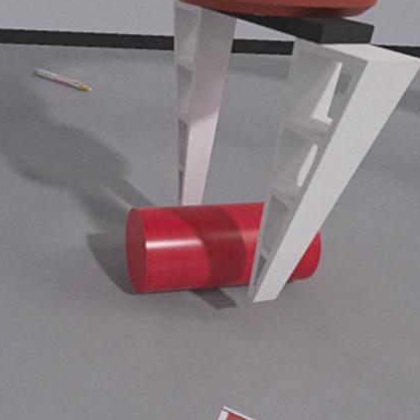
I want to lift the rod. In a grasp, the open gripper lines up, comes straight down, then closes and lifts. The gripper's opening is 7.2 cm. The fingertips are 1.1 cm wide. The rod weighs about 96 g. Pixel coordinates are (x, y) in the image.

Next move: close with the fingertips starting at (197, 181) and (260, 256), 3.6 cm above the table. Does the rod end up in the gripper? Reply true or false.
false
